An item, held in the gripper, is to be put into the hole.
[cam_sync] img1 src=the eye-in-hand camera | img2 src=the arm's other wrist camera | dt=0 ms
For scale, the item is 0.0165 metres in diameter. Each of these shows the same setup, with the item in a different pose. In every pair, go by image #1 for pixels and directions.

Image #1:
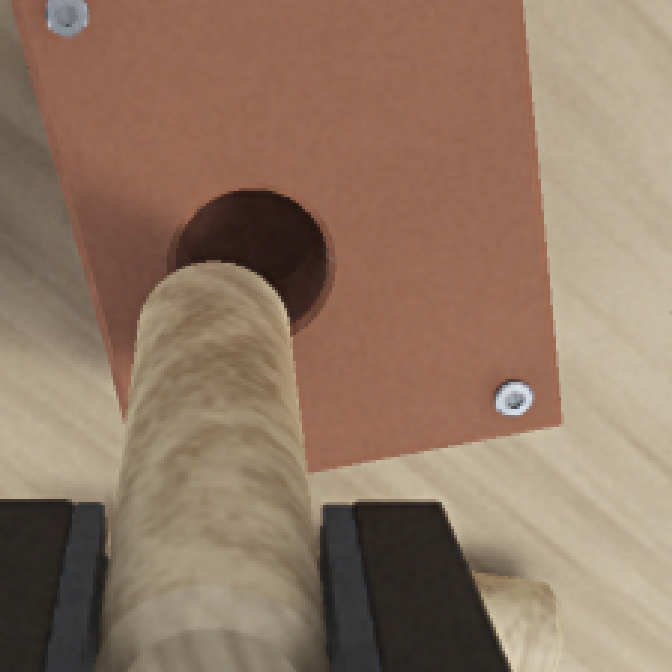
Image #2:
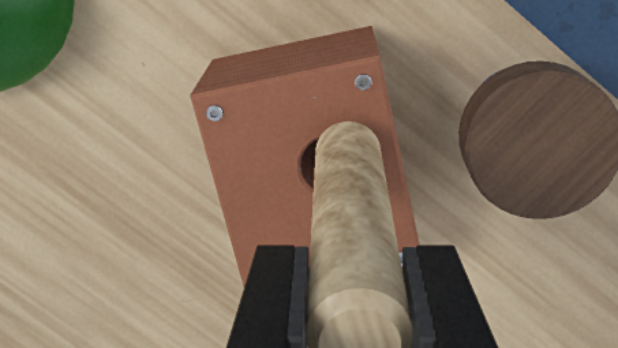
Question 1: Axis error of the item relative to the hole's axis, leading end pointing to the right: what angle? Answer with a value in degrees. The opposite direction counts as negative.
0
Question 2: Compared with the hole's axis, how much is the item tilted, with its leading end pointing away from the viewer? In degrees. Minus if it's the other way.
0
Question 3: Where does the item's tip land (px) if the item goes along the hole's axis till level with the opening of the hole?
(213, 320)

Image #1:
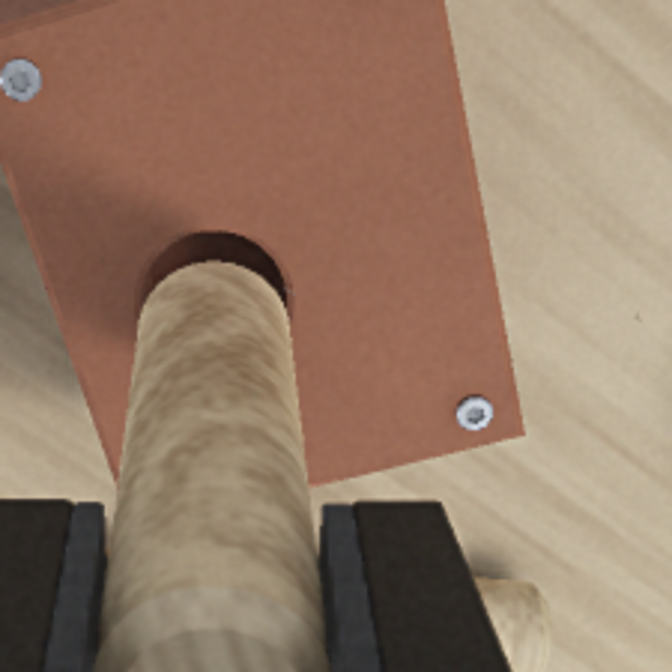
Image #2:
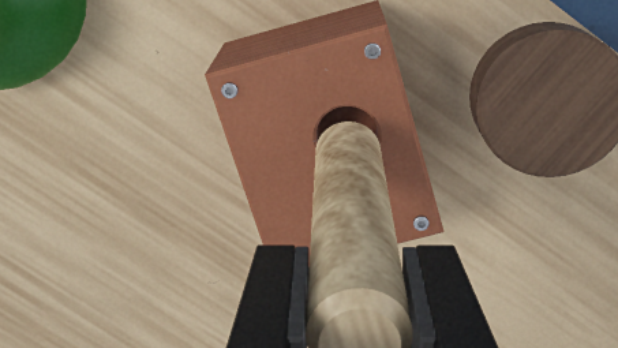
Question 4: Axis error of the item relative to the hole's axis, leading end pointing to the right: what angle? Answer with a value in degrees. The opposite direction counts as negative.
0
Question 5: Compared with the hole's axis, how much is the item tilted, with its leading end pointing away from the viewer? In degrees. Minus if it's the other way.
0
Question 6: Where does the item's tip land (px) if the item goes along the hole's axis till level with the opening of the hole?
(213, 304)

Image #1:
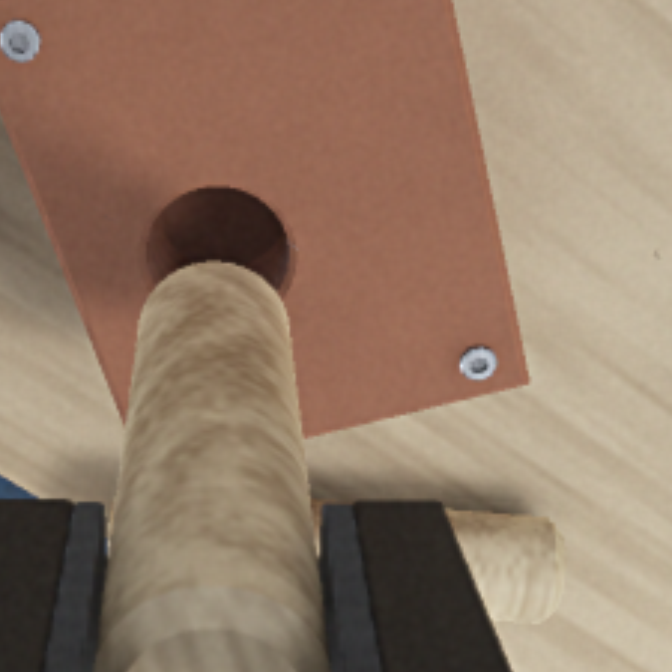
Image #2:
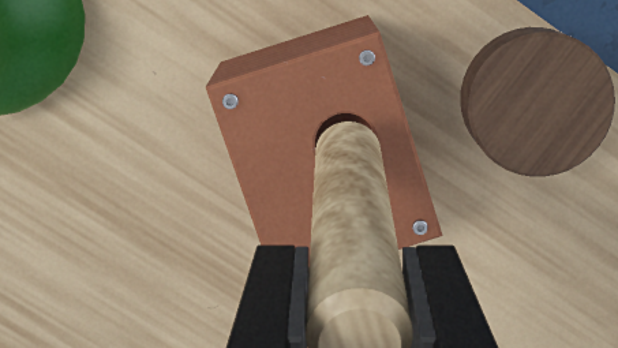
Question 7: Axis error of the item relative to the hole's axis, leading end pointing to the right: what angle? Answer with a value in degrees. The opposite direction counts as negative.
-2
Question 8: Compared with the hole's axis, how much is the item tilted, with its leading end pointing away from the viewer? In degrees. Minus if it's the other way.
5
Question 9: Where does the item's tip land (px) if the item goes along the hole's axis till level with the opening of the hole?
(218, 281)

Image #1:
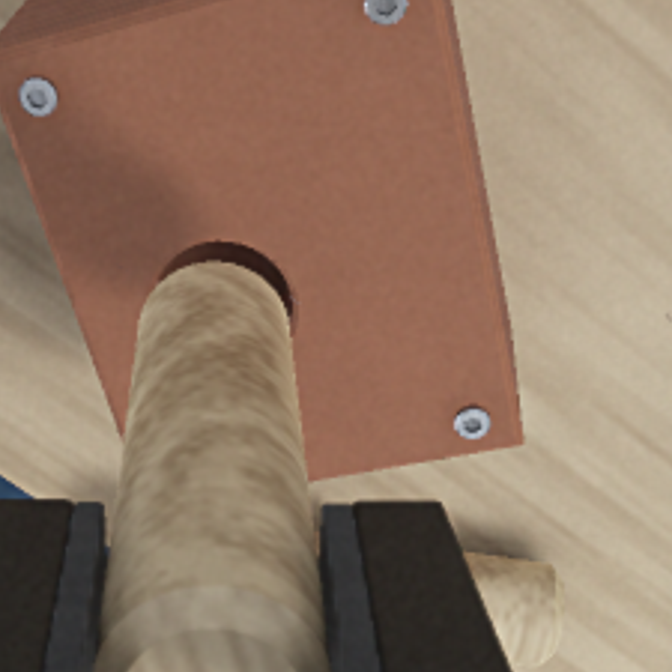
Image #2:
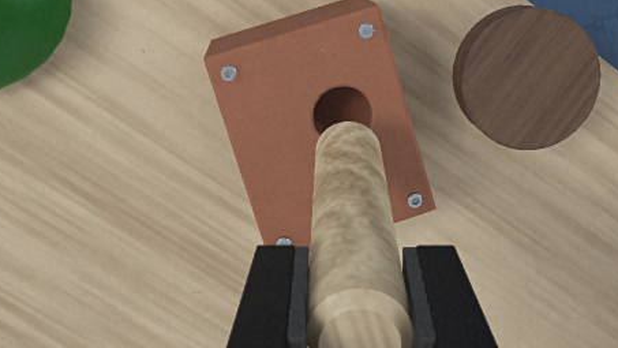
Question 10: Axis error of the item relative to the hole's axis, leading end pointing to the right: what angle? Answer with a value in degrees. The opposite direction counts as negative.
-5
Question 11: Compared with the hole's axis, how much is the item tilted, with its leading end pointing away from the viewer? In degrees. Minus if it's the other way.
7
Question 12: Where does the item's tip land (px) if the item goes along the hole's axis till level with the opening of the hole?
(227, 275)

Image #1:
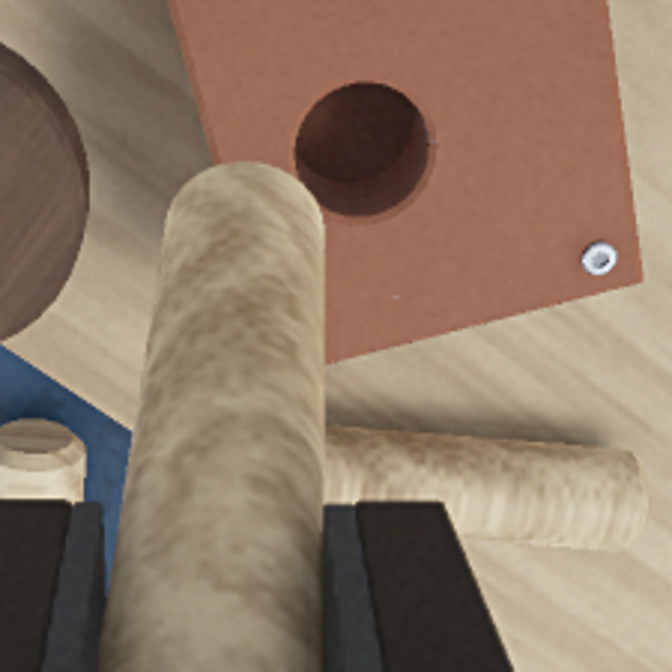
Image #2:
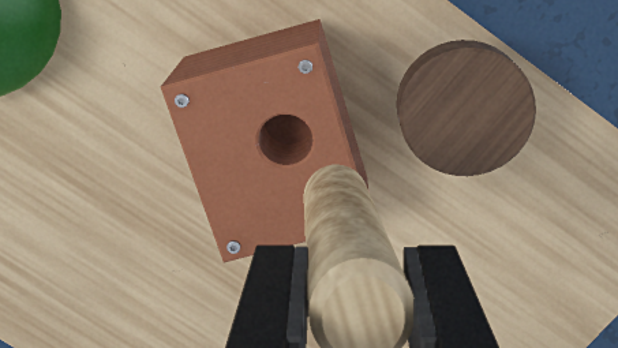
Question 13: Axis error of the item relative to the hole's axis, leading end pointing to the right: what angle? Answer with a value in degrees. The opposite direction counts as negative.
3
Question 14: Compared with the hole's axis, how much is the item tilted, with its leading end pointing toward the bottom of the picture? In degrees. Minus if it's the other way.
-14
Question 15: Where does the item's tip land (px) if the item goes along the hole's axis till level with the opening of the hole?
(240, 146)

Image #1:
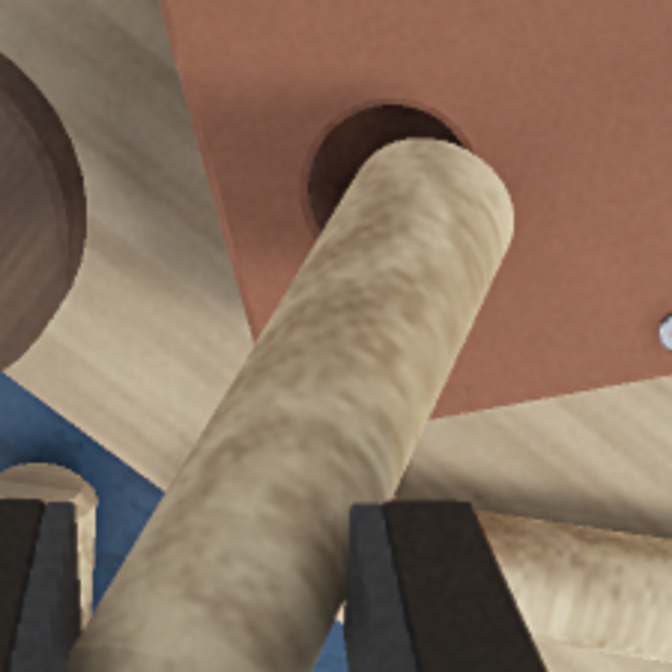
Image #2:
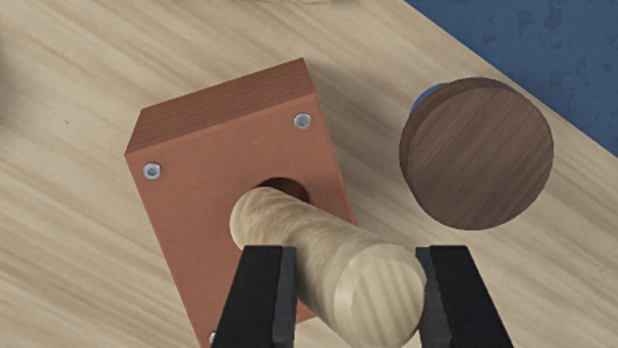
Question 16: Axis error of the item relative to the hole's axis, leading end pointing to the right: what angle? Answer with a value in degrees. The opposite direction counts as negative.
14
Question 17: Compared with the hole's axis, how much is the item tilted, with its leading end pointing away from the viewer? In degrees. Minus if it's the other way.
-19
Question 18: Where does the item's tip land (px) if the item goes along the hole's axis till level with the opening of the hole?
(437, 189)
